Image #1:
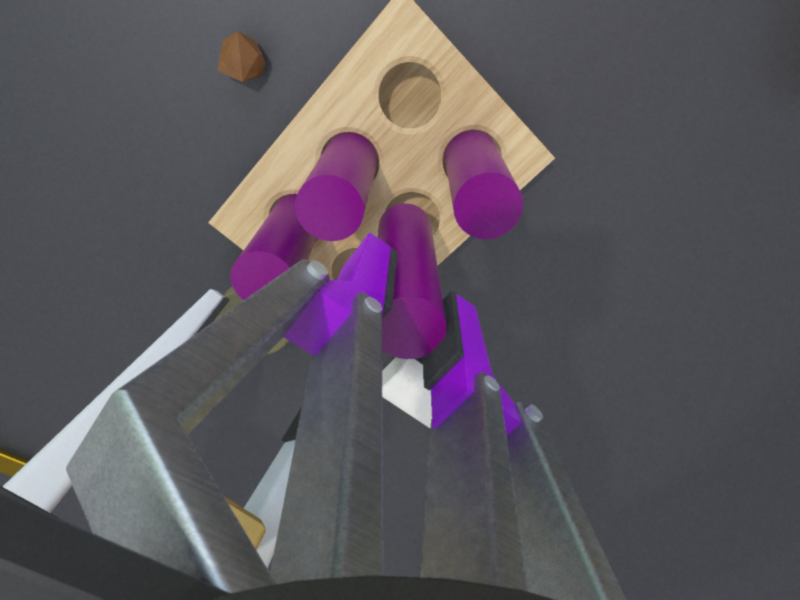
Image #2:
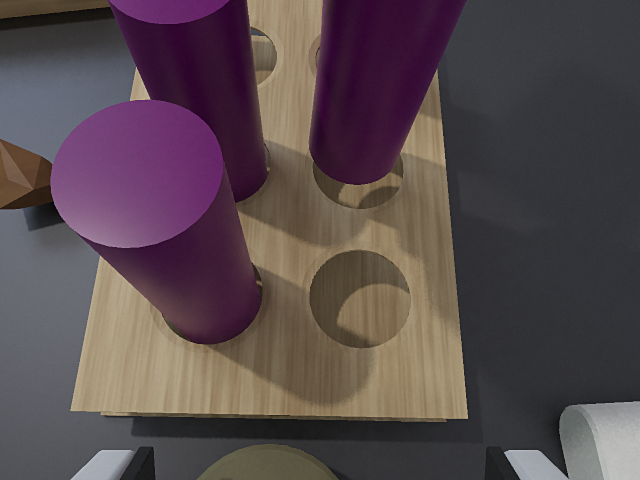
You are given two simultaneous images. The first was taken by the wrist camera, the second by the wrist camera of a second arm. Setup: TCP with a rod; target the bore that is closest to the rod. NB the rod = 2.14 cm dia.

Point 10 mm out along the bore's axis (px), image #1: (411, 228)
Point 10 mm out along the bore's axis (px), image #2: (363, 144)
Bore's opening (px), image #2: (358, 165)
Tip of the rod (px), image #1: (404, 228)

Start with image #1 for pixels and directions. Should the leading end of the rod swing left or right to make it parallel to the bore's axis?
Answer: Right

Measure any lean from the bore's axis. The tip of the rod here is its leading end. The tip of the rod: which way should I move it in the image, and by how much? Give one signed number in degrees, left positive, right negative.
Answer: -2°

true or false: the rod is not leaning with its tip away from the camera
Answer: true

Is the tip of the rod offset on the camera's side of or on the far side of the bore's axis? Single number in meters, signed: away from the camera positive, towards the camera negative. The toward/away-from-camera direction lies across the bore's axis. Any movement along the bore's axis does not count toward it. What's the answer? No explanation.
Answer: -0.0006

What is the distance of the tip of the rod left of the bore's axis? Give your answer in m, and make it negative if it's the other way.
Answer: 0.0027
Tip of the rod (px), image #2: (354, 144)
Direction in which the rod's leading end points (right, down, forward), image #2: [-0.09, 0.37, 0.92]
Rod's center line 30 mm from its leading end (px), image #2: (378, 53)
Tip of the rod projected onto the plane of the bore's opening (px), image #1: (405, 218)
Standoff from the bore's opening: 0.0119 m
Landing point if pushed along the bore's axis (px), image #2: (349, 169)
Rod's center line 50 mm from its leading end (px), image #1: (407, 289)
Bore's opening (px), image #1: (411, 220)

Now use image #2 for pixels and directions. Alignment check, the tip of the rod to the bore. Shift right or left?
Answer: Right

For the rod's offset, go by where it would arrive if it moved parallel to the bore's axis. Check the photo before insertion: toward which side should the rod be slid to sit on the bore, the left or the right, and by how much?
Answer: The right, 2.2 mm
